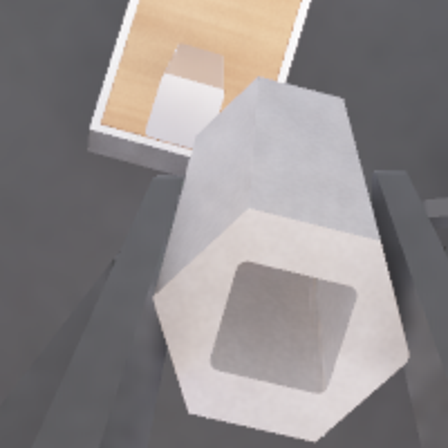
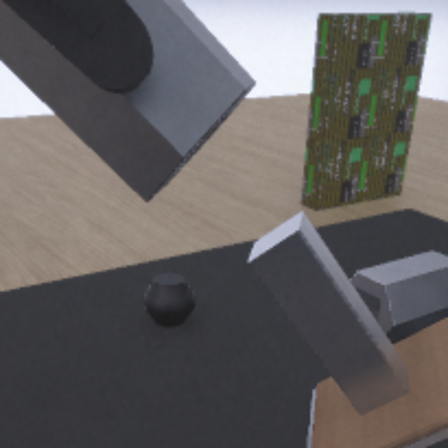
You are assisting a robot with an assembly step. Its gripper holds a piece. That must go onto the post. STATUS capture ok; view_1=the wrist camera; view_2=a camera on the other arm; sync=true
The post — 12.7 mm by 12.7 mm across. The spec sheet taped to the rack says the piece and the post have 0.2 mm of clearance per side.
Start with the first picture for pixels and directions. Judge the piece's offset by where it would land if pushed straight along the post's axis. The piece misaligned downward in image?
Yes
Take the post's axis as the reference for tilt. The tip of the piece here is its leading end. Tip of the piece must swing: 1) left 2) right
1
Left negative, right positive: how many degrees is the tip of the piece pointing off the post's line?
4°
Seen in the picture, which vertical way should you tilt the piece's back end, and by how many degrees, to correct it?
Up, 9°
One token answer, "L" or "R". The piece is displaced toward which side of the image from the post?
R
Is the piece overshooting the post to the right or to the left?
right
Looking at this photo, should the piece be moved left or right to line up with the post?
It should be moved left.
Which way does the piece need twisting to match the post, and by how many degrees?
Clockwise, 2°
